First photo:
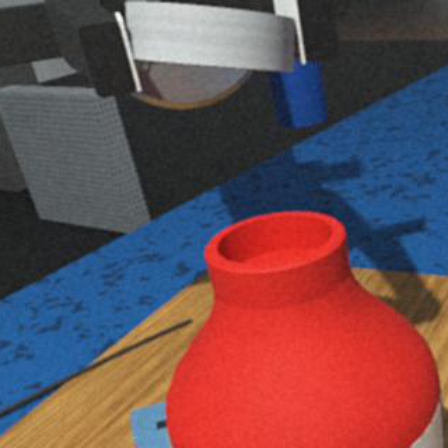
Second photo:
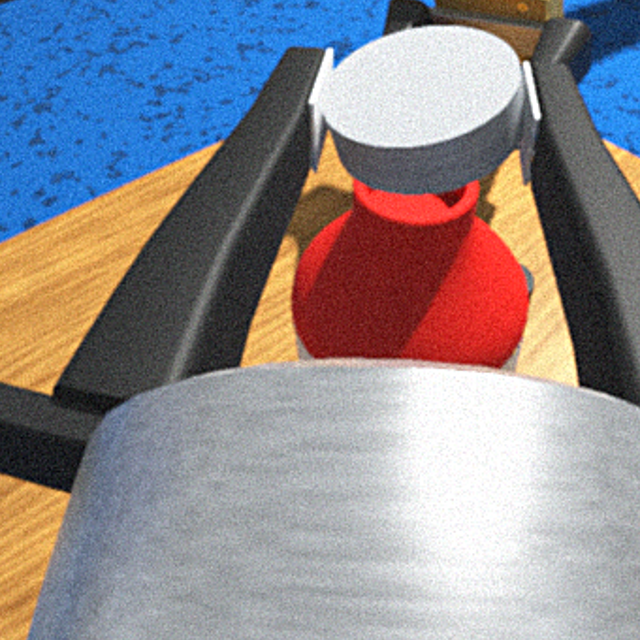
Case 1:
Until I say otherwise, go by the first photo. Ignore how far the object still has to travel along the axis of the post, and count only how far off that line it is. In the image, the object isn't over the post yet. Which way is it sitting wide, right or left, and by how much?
Left, 7 mm
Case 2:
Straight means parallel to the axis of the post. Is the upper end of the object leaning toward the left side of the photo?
No
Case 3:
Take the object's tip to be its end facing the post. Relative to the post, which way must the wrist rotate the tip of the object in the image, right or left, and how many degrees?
Right, 12 degrees
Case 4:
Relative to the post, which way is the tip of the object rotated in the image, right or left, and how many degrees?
Left, 12 degrees
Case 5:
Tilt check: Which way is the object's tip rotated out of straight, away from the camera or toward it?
The tip is rotated 8° toward the camera.
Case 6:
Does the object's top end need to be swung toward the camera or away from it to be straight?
The top end needs to be swung toward the camera.
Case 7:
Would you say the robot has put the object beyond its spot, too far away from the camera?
Yes
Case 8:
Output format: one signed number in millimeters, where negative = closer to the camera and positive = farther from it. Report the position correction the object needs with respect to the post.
-30
